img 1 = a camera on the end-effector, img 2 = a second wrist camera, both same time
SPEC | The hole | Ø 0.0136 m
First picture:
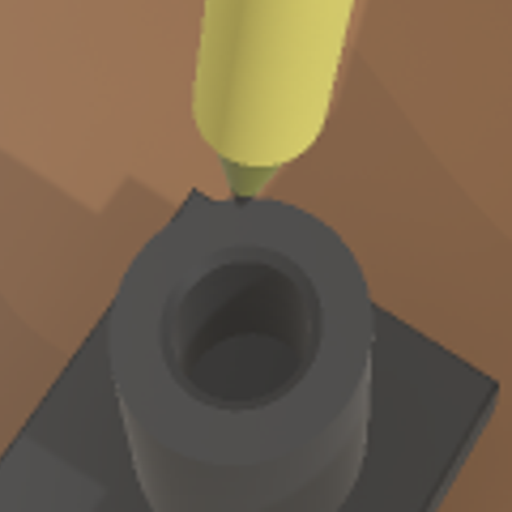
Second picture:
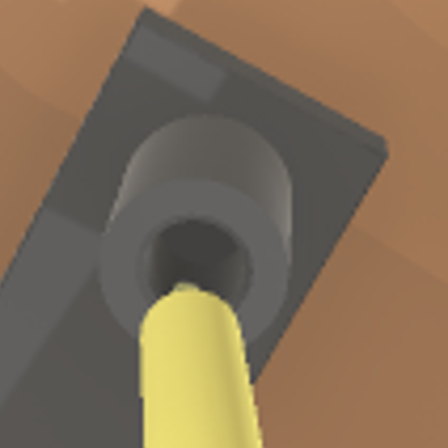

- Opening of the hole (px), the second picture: [193, 270]
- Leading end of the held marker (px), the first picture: [241, 201]
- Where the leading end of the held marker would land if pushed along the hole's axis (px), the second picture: [193, 235]
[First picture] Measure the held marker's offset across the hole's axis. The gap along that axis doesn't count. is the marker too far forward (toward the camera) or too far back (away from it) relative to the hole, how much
too far back, 4.9 mm
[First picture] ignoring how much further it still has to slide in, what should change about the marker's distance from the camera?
make it closer
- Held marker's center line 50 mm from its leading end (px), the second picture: [201, 430]
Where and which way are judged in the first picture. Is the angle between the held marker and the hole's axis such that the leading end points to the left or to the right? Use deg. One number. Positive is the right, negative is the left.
-6
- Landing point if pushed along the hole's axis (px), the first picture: [247, 275]
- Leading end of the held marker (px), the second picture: [184, 282]
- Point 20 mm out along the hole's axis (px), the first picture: [235, 252]
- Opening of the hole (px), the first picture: [241, 326]
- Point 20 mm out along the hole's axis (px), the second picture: [184, 321]
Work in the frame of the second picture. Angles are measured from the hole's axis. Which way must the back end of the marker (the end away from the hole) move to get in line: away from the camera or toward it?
Away from the camera
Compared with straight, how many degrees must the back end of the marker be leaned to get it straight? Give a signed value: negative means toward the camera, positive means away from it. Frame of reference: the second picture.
+3°
